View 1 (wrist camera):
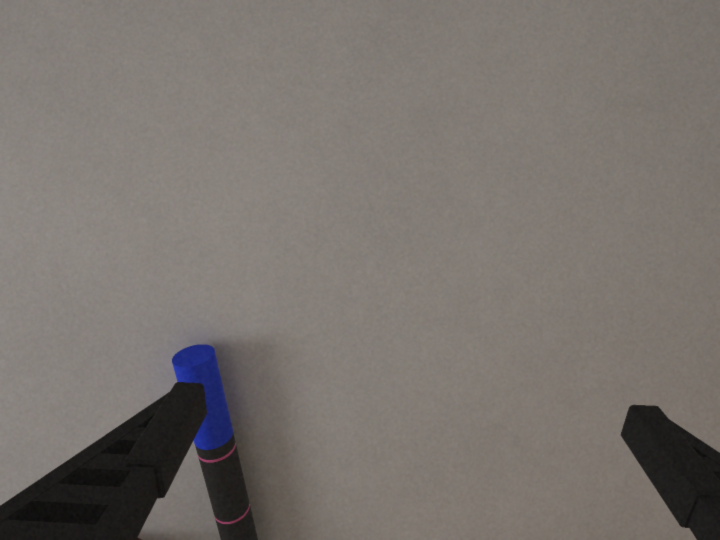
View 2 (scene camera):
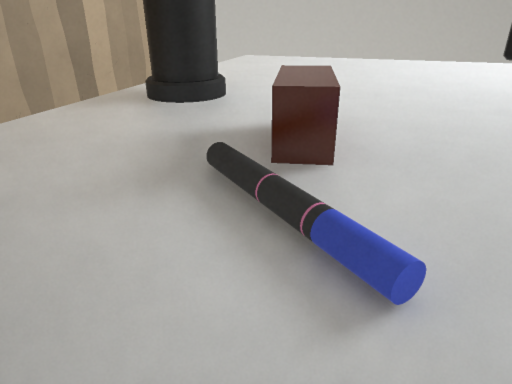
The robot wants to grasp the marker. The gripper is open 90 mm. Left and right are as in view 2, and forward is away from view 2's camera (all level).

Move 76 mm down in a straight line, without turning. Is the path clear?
Yes.
